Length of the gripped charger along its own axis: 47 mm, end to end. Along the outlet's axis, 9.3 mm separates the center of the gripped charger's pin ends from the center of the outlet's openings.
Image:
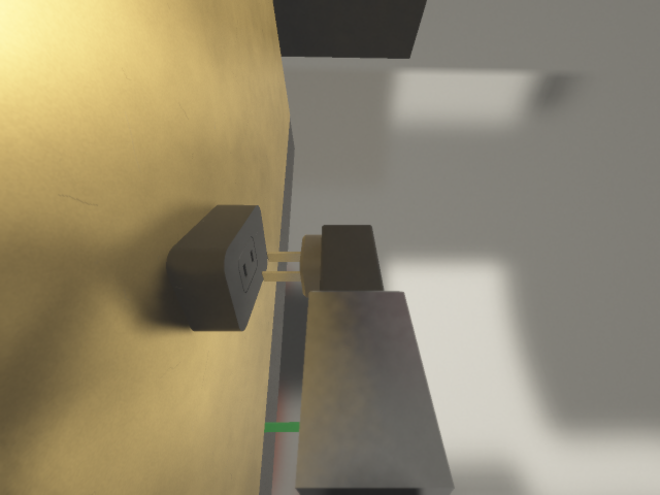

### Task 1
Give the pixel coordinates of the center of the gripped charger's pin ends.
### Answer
(265, 266)

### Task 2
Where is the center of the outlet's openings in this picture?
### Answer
(248, 263)

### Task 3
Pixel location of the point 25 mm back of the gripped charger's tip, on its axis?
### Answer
(315, 266)

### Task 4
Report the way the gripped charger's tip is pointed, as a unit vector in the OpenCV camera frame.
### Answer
[-1.00, 0.00, 0.00]

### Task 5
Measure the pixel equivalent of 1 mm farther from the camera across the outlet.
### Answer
0.6

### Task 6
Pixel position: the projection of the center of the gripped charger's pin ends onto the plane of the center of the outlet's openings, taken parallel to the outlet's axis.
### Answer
(246, 266)

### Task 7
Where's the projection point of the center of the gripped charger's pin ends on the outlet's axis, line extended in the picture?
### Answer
(267, 263)

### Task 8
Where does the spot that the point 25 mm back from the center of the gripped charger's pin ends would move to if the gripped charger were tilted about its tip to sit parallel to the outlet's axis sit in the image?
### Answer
(315, 266)

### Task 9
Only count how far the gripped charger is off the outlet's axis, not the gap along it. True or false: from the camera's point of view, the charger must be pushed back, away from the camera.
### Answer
True

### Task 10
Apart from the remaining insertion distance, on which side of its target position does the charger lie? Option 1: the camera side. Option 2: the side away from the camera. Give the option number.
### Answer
1

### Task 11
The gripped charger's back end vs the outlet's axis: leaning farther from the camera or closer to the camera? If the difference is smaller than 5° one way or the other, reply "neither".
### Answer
neither

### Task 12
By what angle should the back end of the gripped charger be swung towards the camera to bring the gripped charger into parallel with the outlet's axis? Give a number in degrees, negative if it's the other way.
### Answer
-1

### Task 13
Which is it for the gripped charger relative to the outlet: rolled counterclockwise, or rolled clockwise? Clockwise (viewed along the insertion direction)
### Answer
counterclockwise

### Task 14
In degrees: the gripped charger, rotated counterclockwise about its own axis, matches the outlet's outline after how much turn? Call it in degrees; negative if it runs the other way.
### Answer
-14
